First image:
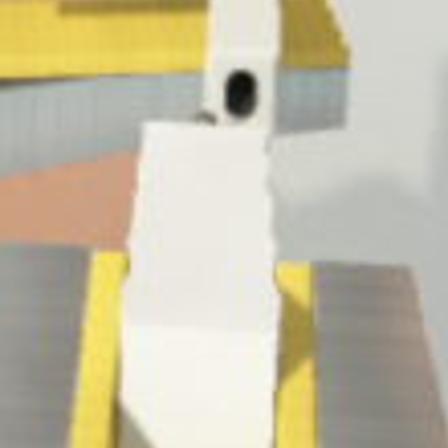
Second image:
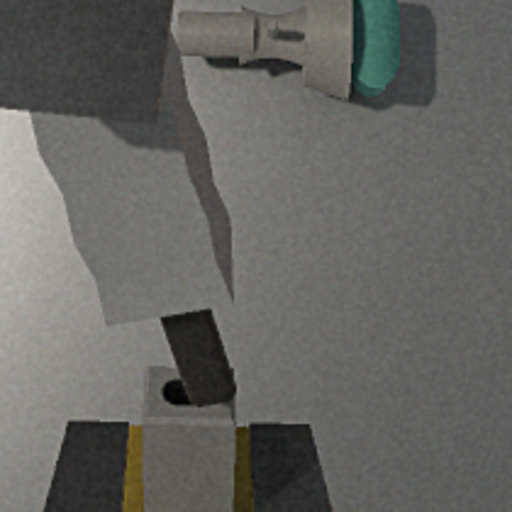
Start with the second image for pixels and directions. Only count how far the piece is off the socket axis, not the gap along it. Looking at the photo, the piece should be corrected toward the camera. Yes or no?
No
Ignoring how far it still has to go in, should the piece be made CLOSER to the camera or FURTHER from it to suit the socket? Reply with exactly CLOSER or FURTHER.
FURTHER
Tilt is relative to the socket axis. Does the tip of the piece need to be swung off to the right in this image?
No.
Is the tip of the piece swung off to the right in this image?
Yes.
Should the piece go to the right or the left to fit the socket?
It should go to the left.
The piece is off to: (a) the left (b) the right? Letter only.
b
